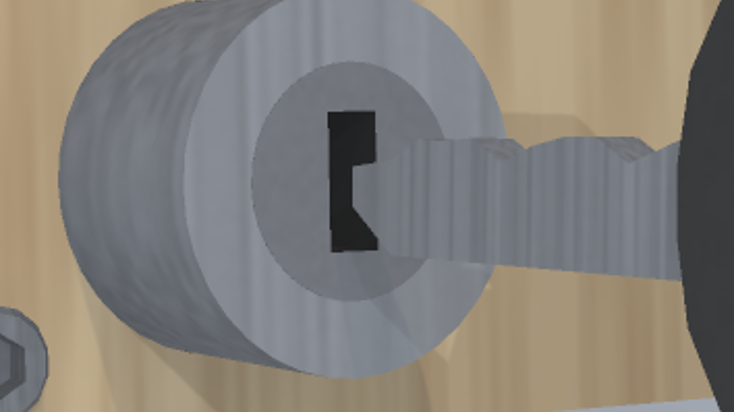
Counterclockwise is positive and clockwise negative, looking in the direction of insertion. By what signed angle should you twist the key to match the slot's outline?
+2.3°

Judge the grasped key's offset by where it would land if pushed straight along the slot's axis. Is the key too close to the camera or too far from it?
Too close
